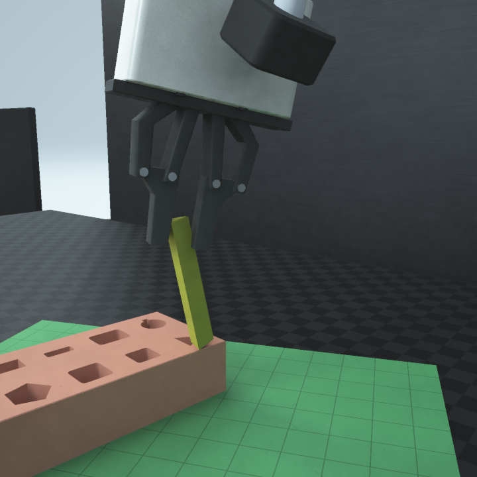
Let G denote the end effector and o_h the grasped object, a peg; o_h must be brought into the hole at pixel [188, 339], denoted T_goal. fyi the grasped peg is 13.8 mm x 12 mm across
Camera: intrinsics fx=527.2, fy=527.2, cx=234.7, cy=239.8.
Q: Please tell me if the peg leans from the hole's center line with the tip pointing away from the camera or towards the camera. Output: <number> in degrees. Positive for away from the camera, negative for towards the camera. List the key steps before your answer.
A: If it were straight, the peg would be seen about 67° from end-on
It's seen about 66° from end-on
Its back end leans 67 - 66 = 1° towards the camera, so its tip points away from the camera
=> 1
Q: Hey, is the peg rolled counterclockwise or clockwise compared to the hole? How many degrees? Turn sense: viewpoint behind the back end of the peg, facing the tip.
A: 20° clockwise
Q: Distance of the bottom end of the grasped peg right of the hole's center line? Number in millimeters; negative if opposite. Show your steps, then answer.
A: Tip at [201, 344], hole at [188, 339]
Gap along the axis ≈ 1.0 mm
Pushed straight in, it lands at [201, 345]
Its miss has a component of 13.0 px right
Scale that way ≈ 1.71 px/mm
Offset = 13.0 / 1.71 = 7.6 mm
=> 7.6
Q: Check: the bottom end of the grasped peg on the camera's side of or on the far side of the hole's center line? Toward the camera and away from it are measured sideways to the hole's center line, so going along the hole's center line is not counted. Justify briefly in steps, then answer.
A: Tip at [201, 344], hole at [188, 339]
Gap along the axis ≈ 1.0 mm
Pushed straight in, it lands at [201, 345]
Its miss has a component of 6.2 px towards the camera
Scale that way ≈ 0.67 px/mm
Offset = 6.2 / 0.67 = 9.3 mm
=> camera's side
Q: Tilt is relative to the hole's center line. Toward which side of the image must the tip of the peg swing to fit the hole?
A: Left
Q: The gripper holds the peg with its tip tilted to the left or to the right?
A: The tip is tilted to the right.
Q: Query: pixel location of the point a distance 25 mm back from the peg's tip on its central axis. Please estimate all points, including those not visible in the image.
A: [192, 304]
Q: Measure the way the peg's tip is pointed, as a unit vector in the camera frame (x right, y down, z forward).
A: [0.18, 0.95, 0.25]
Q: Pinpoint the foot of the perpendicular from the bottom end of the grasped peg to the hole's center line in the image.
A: [188, 338]
